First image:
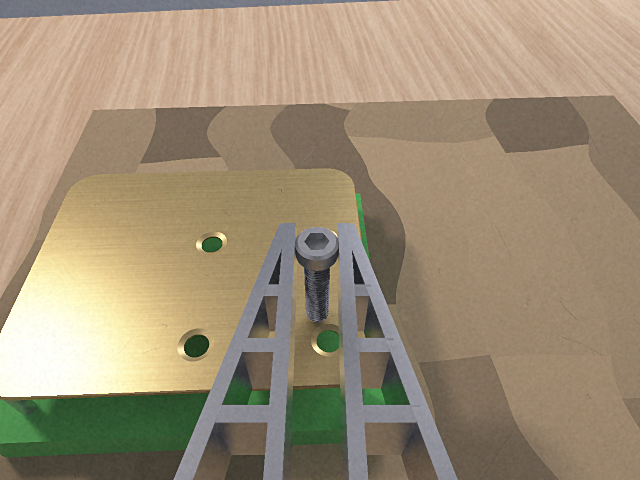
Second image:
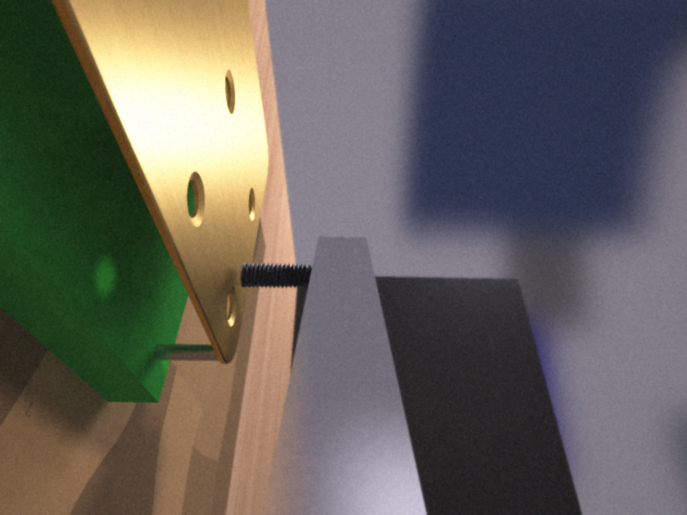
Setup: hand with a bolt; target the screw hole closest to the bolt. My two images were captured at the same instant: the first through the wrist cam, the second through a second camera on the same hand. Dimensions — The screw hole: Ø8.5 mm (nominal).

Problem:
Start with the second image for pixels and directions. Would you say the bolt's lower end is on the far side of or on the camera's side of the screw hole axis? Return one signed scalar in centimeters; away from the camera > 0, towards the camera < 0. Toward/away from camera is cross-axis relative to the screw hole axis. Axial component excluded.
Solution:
+0.22
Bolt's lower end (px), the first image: x=317, y=312
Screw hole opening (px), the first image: x=328, y=339
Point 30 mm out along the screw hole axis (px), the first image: x=330, y=288
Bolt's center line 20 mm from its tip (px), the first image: x=317, y=278
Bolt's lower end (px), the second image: x=242, y=275
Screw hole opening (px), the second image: x=232, y=306
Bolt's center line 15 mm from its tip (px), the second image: x=290, y=275
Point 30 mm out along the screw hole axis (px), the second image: x=331, y=307
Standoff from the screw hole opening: 0.22 cm
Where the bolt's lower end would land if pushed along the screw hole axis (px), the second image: x=234, y=274
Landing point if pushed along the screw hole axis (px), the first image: x=317, y=316
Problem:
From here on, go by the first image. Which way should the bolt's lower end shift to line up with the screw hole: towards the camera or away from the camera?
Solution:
Towards
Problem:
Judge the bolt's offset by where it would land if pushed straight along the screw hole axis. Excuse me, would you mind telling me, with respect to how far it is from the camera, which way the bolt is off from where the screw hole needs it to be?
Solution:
Too far from the camera
